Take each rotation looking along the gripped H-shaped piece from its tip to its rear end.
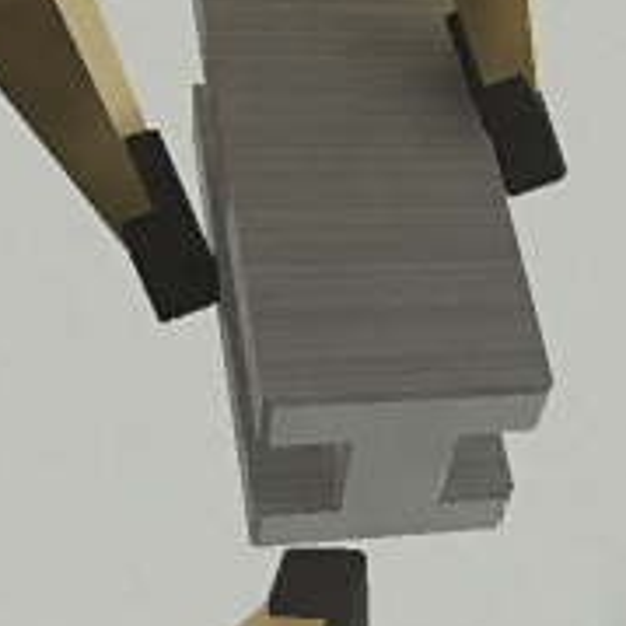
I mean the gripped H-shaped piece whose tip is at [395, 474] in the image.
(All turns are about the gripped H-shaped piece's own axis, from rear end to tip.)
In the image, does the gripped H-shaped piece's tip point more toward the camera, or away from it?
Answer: toward
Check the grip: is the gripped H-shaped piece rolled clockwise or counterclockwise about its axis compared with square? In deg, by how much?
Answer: clockwise, 29°
